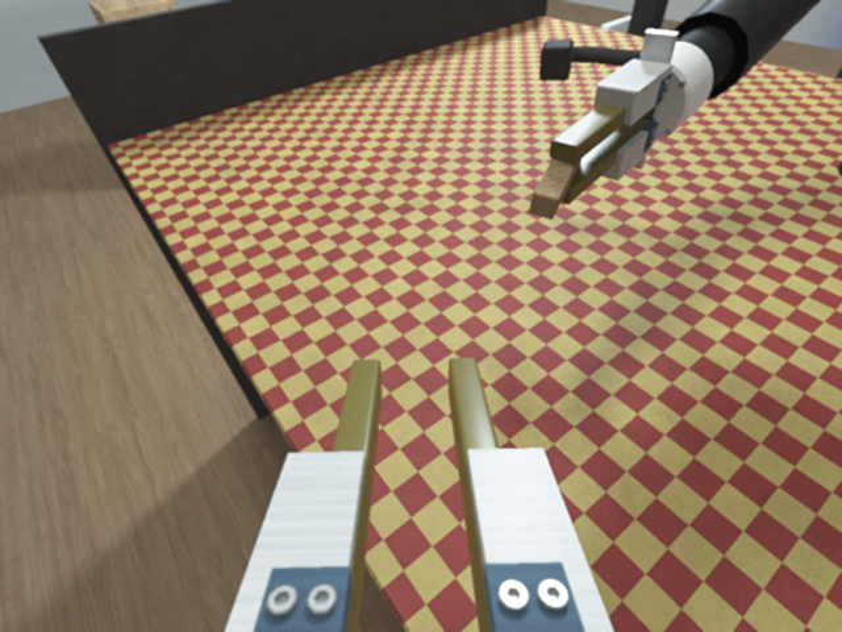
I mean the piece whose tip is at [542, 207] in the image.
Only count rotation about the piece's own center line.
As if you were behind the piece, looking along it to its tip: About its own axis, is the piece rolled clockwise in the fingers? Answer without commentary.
no
